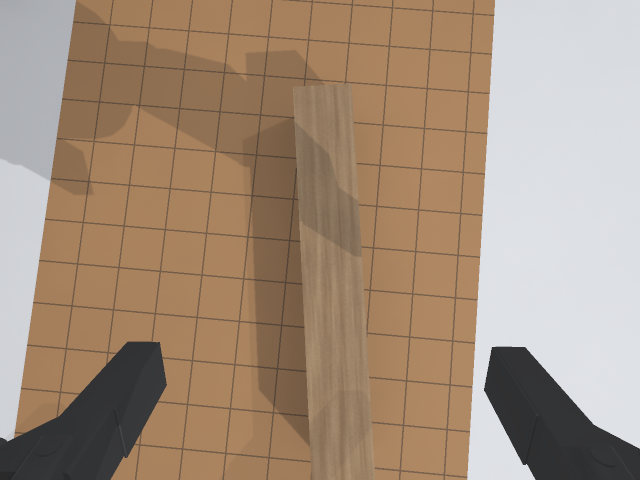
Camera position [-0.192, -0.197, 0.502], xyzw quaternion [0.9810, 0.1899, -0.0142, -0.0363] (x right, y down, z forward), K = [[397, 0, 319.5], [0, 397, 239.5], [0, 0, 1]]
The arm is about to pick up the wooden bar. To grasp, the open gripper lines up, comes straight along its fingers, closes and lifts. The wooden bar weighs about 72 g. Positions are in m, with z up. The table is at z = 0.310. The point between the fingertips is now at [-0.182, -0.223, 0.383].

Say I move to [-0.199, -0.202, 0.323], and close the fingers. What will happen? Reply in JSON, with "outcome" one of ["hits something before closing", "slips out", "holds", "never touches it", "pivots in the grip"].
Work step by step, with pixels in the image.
Open fingertips: [201, 275] and [412, 277]
Their height above the table: 0.013 m
Way in: clear.
The fingers overlap it by 0.022 m from their tips.
Width at the pads: 0.024 m
Once gripped, the pads press on it head-on.
Weight: about 72 g
Center of mass: [331, 276]
The pads can hold that.
Answer: {"outcome": "holds"}

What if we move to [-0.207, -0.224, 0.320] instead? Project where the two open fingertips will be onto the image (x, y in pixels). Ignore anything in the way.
[168, 313] and [376, 315]

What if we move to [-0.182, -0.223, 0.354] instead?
[196, 345] and [454, 348]
